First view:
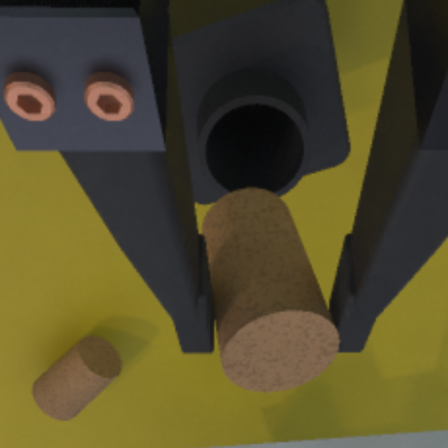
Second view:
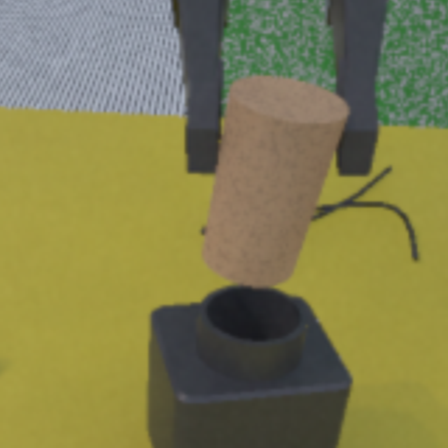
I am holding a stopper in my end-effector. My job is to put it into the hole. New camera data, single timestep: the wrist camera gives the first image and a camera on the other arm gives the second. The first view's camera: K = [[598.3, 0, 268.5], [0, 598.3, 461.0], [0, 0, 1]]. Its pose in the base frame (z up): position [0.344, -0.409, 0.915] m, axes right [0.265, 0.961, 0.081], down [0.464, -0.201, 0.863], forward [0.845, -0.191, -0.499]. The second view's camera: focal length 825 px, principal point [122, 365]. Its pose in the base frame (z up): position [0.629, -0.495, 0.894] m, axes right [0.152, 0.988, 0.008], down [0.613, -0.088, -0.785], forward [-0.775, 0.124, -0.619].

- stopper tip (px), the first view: [247, 229]
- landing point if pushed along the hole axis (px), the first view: [242, 179]
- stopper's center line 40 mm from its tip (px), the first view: [277, 341]

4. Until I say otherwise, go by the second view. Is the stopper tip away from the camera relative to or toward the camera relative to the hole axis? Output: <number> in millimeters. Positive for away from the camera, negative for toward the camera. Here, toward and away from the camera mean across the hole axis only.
-7.6
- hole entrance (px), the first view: [254, 153]

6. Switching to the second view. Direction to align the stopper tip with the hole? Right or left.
right

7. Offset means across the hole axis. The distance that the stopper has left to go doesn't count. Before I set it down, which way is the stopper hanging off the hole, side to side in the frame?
Left
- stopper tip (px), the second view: [247, 260]
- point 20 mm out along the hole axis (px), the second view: [261, 252]
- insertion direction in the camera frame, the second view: [-0.01, 0.79, 0.62]
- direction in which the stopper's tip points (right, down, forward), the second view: [-0.12, 0.77, 0.62]
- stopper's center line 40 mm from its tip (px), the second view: [284, 114]
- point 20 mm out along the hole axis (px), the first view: [260, 200]
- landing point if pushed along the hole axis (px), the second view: [239, 327]
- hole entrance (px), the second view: [253, 313]
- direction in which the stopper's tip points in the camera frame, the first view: [-0.20, -0.85, 0.49]

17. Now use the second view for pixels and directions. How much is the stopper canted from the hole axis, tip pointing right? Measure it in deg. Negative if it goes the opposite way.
-7

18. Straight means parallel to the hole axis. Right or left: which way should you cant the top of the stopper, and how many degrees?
Left, 7 degrees

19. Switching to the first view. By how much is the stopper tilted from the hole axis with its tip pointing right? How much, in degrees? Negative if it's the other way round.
-7

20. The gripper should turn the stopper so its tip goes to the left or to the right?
So the tip goes to the right.

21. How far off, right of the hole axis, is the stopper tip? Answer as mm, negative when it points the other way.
-4.2
